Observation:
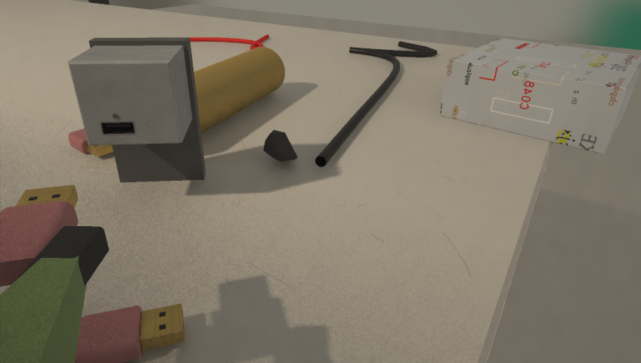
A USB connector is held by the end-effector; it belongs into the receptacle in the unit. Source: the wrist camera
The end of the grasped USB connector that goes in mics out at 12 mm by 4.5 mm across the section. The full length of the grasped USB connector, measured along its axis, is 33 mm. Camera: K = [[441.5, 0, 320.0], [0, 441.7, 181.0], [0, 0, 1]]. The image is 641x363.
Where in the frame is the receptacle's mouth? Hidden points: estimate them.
(118, 128)
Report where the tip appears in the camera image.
(52, 194)
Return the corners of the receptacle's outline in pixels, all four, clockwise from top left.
(101, 123), (132, 122), (134, 133), (103, 134)
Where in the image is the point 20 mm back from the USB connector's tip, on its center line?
(31, 236)
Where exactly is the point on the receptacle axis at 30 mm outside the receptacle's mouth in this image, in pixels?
(92, 160)
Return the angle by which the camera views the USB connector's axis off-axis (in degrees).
32°
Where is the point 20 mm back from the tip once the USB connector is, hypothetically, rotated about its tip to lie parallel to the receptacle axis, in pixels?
(15, 237)
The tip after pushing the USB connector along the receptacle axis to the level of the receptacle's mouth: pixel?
(120, 114)
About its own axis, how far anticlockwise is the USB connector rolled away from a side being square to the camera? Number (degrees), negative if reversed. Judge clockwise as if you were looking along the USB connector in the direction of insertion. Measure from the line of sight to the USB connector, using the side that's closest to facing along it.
33
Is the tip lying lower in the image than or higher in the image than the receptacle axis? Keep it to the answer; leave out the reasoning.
Higher
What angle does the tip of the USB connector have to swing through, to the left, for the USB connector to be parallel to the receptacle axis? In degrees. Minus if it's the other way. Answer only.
-10
